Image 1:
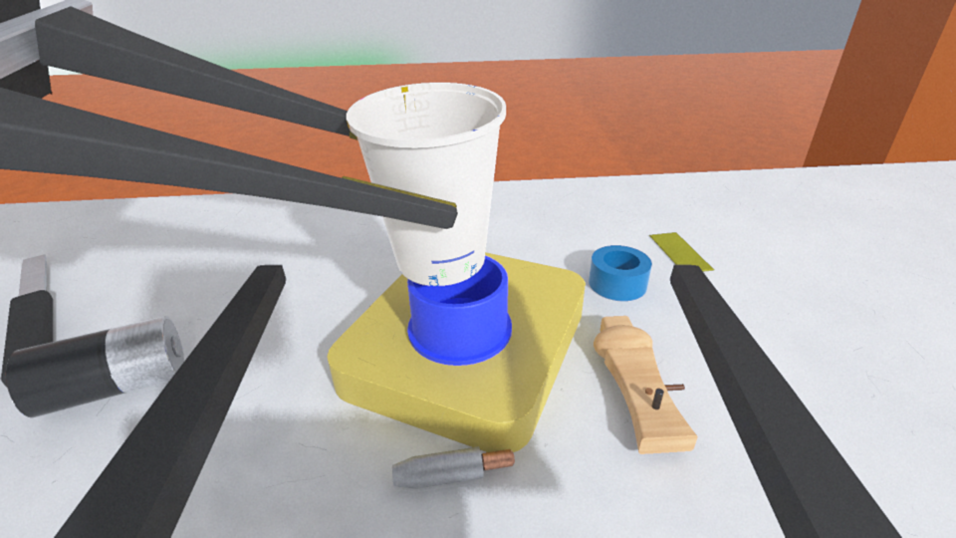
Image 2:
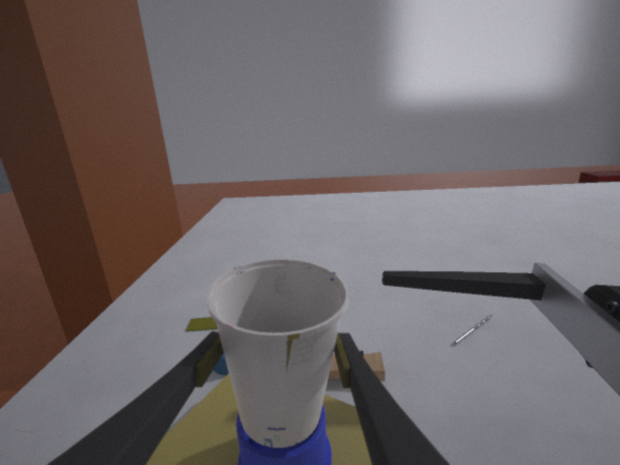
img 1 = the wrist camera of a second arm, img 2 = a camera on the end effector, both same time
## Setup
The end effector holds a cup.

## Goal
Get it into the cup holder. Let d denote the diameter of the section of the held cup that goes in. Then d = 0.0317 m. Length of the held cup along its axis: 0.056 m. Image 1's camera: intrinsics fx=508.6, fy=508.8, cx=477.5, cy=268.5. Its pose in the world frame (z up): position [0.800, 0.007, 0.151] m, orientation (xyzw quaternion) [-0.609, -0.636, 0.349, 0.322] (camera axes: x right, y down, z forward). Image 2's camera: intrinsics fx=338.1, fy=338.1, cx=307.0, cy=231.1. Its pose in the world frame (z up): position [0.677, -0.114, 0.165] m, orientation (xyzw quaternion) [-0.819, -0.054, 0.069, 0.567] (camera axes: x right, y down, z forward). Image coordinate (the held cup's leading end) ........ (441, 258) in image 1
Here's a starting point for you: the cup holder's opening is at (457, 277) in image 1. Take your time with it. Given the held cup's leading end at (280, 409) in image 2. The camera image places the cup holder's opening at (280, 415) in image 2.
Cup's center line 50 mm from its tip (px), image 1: (428, 126)
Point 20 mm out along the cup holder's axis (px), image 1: (455, 230)
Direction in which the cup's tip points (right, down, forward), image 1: [0.03, 0.79, 0.61]
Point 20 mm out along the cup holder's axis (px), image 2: (277, 378)
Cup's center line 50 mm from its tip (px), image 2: (279, 303)
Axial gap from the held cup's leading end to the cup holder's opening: 10 mm
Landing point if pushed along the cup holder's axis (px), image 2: (282, 427)
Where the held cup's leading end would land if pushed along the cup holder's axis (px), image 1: (442, 279)
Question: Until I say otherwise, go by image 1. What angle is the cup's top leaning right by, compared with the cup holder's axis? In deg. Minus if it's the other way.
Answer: -1
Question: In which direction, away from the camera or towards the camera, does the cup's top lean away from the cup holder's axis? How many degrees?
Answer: Towards, 4°
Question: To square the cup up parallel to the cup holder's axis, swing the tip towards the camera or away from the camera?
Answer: Towards
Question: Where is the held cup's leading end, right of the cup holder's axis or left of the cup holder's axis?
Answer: Left
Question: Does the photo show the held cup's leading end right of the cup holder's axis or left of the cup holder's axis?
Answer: Left
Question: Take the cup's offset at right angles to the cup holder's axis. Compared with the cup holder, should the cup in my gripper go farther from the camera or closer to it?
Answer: It should go farther from the camera.
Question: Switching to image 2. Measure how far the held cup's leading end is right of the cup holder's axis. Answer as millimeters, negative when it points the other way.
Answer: 0
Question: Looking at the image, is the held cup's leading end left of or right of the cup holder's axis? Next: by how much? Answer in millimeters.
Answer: 0 mm
